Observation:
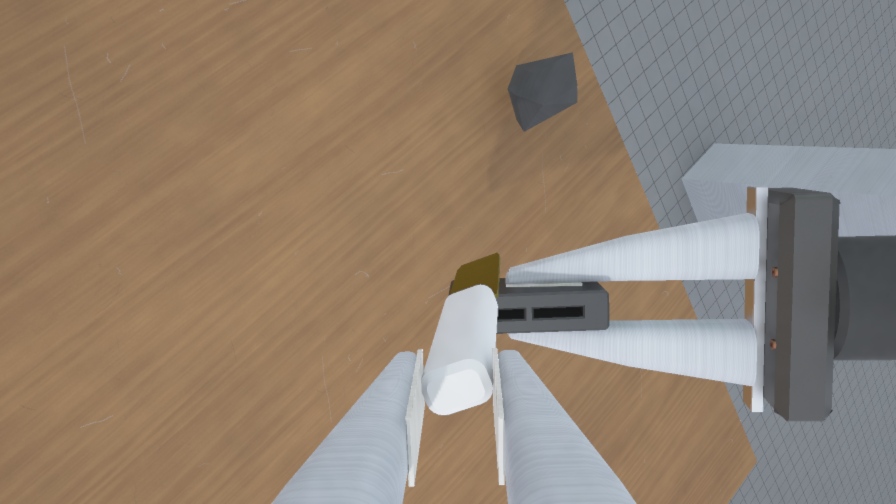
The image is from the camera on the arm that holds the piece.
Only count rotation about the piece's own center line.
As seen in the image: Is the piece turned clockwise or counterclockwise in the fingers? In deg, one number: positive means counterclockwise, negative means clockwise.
20
